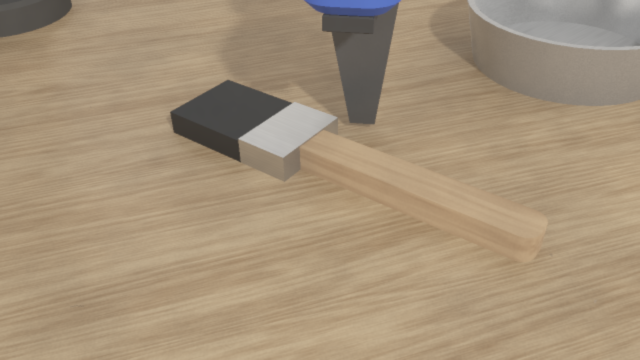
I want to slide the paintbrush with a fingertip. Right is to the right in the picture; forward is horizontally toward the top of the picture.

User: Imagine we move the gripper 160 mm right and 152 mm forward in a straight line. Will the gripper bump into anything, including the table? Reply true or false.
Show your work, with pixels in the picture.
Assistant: Path of the gripper's tip: (362, 120) to (583, 2)
Height above the table: 5 mm to 5 mm
After 75 mm, a finger hits the pan at (478, 13).
Answer: true
